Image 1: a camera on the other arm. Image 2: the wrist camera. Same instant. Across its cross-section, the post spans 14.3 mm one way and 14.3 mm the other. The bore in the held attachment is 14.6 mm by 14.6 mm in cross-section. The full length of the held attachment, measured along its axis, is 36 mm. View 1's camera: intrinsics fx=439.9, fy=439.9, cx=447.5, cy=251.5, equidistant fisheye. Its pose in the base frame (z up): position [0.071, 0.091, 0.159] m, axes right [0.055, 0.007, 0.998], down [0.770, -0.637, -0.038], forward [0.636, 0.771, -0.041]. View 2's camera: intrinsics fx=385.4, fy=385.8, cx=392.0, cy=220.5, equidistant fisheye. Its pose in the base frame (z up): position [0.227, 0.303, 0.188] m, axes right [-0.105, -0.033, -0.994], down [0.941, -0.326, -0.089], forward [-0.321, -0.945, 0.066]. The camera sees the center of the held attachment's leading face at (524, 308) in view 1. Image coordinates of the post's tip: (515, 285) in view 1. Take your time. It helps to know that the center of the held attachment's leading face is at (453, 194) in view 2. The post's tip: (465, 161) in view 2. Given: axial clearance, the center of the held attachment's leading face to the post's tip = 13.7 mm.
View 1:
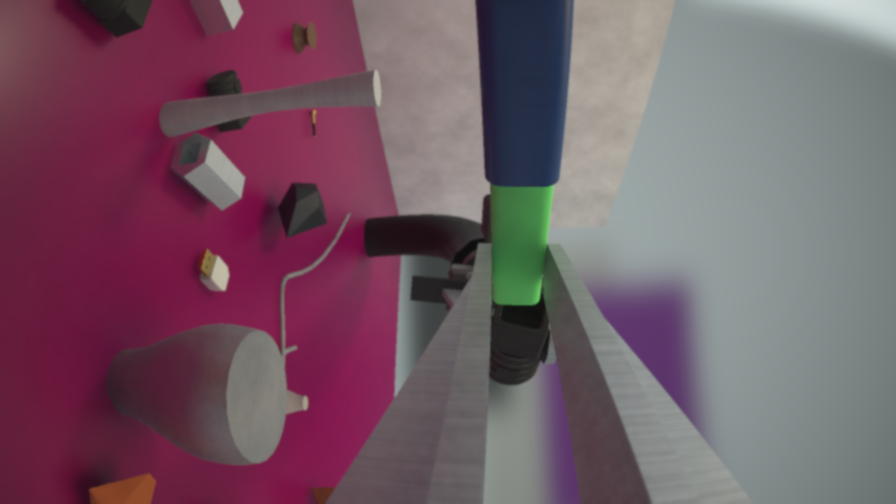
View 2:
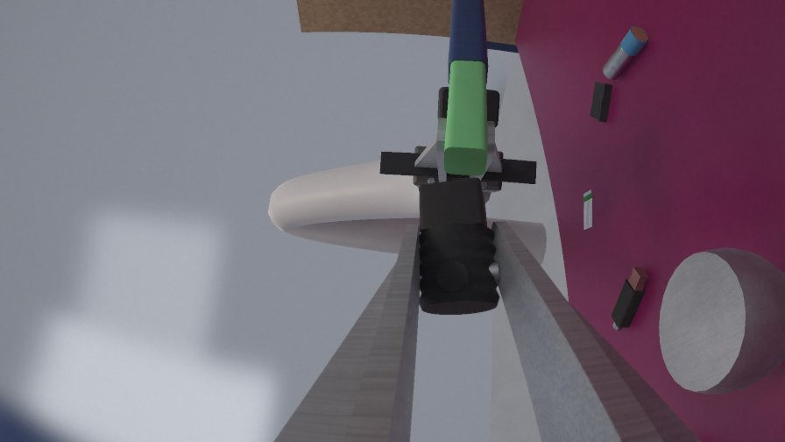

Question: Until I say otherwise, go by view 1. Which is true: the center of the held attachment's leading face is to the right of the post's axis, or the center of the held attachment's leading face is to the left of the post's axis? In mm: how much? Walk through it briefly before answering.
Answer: Leading end at (524, 308), post at (515, 285)
Gap along the axis ≈ 13.7 mm
Pushed straight on, it lands at (526, 285)
Its miss has a component of 10.4 px right
Scale that way ≈ 3.22 px/mm
Offset = 10.4 / 3.22 = 3.2 mm
Final answer: 3.2 mm right
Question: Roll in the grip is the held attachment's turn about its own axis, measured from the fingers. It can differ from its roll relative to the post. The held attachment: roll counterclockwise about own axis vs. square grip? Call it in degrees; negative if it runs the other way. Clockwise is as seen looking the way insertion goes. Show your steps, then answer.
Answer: Across its leading end, its midline runs from (497, 302) to (550, 315)
Square in the fingers, that would run from (496, 306) to (551, 310)
So it's rolled about 11° counterclockwise
Final answer: 11
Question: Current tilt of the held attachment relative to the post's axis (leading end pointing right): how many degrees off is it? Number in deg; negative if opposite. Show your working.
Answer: Leading end at (524, 308)
30 mm back along its center line: (510, 355)
If it were straight, that would be at (519, 348)
The difference has a component of 8.5 px left
At about 2.56 px/mm, that's 8.5 / 2.56 = 3.3 mm
Its rear end leans asin(3.3 / 30) = 6° that way, so its leading end points right
Final answer: 6
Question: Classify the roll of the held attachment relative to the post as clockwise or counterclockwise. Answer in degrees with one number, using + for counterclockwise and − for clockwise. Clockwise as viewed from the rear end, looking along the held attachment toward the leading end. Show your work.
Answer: Across its leading end, its midline runs from (497, 302) to (550, 315)
Matched to the post, that would run from (496, 306) to (551, 310)
So it's rolled about 11° counterclockwise
Final answer: 11
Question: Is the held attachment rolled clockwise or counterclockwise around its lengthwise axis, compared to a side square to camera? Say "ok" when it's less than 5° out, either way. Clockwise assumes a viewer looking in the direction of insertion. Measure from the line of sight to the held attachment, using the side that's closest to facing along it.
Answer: ok
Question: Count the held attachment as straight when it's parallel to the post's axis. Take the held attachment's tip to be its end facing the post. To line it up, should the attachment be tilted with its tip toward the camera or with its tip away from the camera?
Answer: Tilt it 7° with its tip toward the camera.
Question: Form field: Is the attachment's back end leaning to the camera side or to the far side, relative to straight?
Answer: The back end leans 7° to the camera side.
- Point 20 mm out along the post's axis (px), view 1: (513, 318)
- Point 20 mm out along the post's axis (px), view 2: (462, 212)
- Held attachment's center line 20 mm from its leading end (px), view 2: (457, 254)
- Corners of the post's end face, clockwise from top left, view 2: (444, 146), (488, 149), (484, 176), (444, 173)
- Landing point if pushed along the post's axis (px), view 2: (455, 161)
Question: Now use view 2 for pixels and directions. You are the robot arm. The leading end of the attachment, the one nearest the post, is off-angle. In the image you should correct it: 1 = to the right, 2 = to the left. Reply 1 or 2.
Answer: 1
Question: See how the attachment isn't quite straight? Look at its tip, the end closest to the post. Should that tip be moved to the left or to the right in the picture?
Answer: Right
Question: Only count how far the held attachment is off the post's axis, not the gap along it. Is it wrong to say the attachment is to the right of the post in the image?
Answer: Yes
